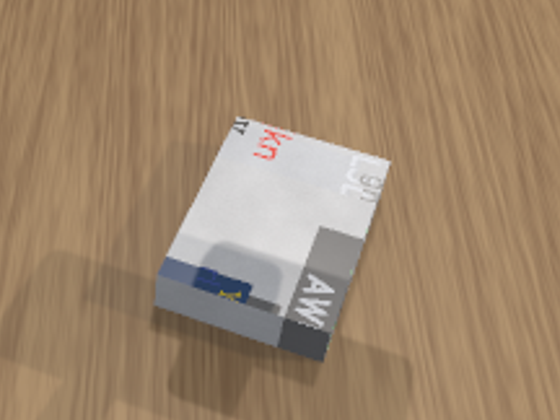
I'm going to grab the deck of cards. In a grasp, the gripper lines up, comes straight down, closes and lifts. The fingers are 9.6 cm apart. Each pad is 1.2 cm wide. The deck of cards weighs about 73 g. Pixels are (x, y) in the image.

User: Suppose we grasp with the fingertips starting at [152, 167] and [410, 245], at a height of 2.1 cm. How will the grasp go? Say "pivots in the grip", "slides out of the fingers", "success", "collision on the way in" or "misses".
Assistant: misses
